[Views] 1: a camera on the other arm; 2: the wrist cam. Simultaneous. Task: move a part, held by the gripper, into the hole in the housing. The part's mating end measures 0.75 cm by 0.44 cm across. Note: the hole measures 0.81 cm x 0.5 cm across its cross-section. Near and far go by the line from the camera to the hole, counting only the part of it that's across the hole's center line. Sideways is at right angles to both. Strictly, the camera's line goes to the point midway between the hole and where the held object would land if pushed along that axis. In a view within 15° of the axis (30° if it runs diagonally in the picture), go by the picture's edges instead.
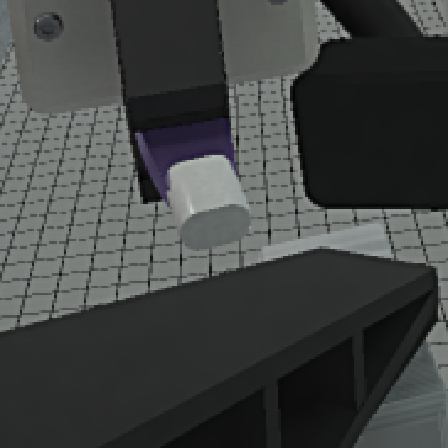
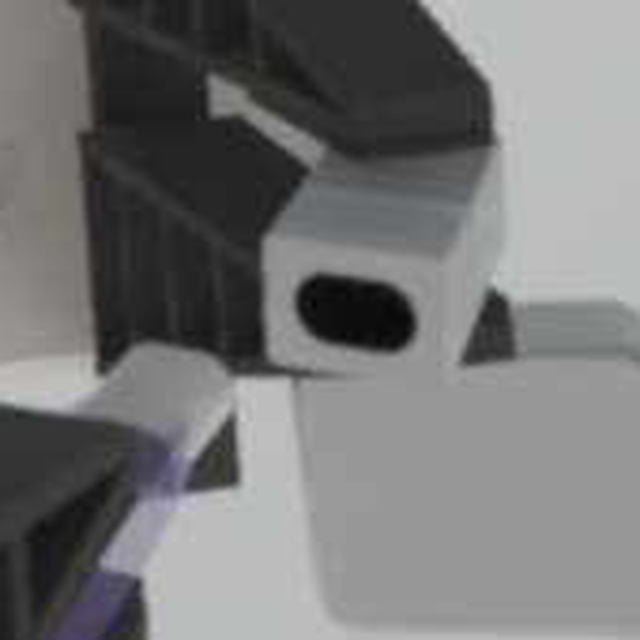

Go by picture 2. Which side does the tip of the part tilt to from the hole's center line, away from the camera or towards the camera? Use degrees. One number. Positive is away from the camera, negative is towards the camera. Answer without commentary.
-4
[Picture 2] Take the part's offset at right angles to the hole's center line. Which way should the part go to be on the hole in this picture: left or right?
right
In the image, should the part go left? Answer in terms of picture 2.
No
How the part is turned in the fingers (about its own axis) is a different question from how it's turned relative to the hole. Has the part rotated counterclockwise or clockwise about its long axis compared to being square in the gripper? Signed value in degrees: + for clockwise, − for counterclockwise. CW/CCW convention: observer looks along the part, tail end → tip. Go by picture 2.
0
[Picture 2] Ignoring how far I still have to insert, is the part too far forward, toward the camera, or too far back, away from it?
It's too far back.
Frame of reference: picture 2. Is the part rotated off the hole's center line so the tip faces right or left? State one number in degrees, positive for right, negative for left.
4
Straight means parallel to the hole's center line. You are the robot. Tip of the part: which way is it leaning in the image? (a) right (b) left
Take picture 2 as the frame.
a
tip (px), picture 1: (216, 227)
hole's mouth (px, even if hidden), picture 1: (326, 276)
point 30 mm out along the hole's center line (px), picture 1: (281, 122)
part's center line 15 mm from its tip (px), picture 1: (190, 150)
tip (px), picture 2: (180, 379)
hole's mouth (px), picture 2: (354, 313)
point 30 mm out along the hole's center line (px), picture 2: (218, 573)
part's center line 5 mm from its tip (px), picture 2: (147, 418)
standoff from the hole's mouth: 7.5 mm
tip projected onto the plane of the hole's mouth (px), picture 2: (215, 327)
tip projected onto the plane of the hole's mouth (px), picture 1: (223, 273)
